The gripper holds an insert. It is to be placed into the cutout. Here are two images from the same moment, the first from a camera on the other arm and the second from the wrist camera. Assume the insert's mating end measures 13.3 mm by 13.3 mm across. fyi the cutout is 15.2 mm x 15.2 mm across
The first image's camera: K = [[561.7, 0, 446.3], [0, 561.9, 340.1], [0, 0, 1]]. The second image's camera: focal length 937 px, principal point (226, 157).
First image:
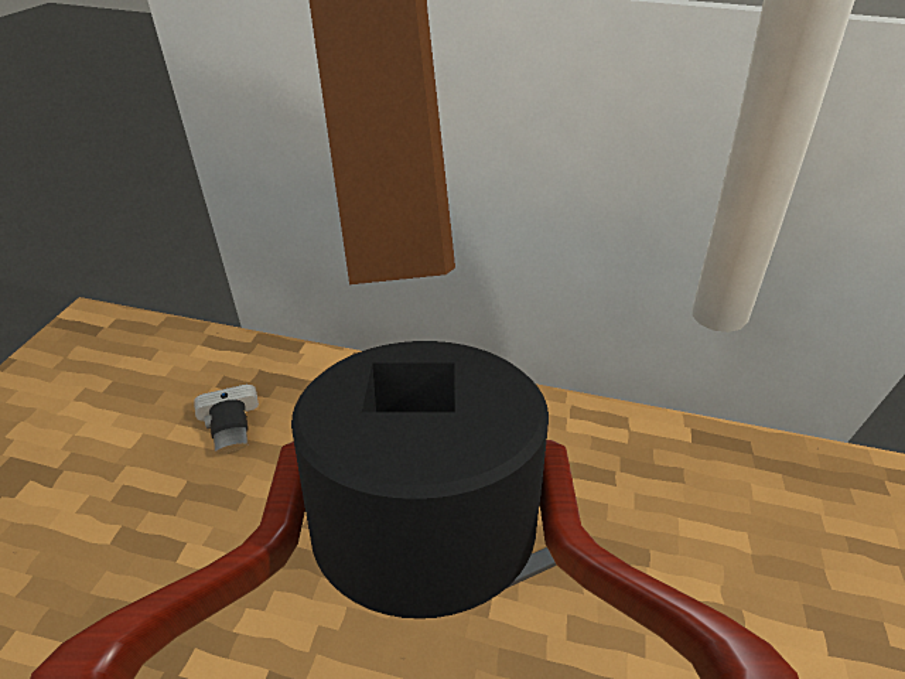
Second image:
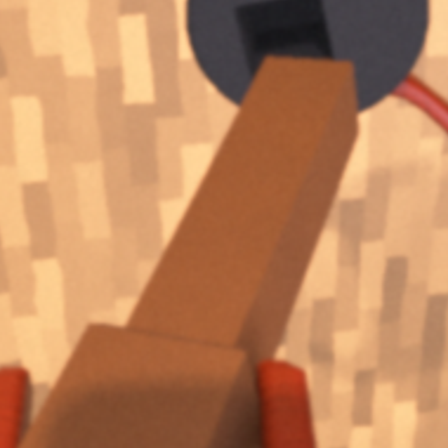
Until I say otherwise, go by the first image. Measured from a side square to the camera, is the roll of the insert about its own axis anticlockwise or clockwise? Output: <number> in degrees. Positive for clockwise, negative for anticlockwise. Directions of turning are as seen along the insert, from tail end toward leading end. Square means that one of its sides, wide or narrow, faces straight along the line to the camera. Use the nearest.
11
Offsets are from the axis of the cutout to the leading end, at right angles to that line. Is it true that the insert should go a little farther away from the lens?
Yes
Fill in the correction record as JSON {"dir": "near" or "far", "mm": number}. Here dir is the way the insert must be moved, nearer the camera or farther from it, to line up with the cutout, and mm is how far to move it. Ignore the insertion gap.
{"dir": "far", "mm": 5}
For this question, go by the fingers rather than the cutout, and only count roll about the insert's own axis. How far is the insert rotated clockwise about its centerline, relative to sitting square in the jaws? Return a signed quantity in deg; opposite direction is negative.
-12
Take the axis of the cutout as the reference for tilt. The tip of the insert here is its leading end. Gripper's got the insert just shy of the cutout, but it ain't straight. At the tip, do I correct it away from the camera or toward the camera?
Away
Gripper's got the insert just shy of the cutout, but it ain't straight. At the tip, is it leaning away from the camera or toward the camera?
Toward
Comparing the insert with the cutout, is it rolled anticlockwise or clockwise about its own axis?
clockwise
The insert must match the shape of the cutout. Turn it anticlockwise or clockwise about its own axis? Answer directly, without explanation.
anticlockwise
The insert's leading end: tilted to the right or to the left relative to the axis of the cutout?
right
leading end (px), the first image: (406, 275)
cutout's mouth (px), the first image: (411, 385)
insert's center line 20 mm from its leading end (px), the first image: (388, 133)
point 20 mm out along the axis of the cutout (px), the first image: (407, 278)
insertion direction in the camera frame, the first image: [0.00, 0.87, 0.49]
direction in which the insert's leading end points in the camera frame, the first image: [0.11, 0.98, 0.18]
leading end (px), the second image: (313, 94)
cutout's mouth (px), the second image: (285, 38)
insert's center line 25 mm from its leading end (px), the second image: (263, 208)
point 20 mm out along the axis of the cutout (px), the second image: (284, 93)
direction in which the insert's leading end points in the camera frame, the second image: [0.34, -0.66, 0.68]
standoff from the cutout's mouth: 22 mm
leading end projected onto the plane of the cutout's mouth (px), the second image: (310, 31)
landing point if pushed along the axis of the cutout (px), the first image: (410, 401)
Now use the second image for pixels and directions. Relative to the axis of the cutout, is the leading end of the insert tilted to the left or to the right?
right
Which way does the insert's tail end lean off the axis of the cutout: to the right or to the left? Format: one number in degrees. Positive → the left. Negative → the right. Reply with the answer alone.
17
